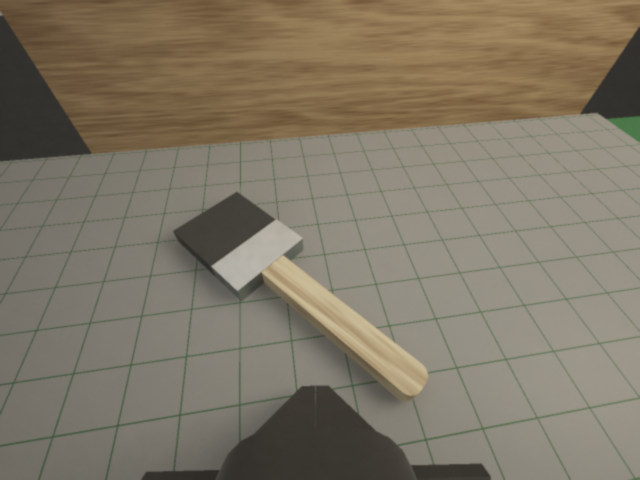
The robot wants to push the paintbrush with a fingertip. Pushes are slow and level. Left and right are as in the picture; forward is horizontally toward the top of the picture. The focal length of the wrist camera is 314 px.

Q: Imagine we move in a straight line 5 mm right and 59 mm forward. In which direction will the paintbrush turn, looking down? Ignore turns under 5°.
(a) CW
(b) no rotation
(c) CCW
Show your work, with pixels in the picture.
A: The push goes from (315, 392) to (324, 289).
In the picture, it goes mostly up.
The center of mass is at (270, 266).
The push's line passes right of the center of mass.
Pushing up, right of the center of mass, turns it counterclockwise.
Answer: c

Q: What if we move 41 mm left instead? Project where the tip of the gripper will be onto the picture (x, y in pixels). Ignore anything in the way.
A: (232, 392)
